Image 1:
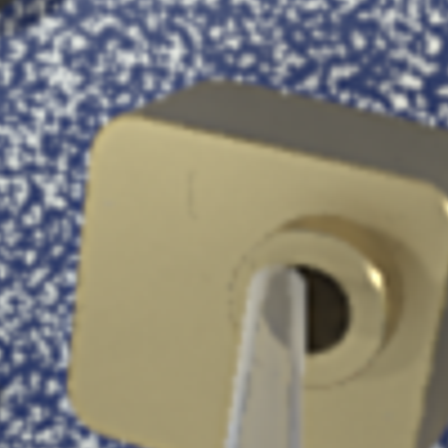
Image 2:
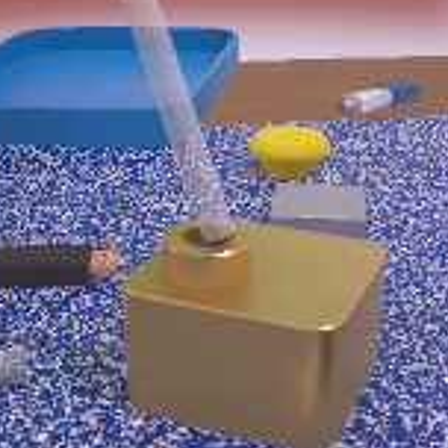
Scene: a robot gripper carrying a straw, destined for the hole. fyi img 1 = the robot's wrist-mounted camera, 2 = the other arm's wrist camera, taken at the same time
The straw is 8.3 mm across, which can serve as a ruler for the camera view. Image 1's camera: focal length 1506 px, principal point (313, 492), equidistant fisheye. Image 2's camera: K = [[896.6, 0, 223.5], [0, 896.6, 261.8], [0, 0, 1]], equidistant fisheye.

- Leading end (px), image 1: (277, 292)
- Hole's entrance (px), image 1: (306, 310)
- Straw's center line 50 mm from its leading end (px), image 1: (266, 417)
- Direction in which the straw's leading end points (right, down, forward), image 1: [0.00, -0.41, 0.91]
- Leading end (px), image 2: (219, 234)
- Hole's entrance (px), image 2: (207, 235)
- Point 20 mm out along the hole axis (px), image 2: (207, 163)
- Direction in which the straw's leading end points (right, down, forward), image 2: [0.30, 0.89, 0.34]
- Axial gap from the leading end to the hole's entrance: 0.19 cm
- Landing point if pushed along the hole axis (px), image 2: (219, 241)
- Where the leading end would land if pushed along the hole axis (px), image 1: (281, 288)
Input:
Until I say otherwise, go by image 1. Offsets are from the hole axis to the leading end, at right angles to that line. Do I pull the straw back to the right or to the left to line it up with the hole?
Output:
right
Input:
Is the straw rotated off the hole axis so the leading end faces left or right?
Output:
Left
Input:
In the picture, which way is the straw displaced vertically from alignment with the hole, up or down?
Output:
Up
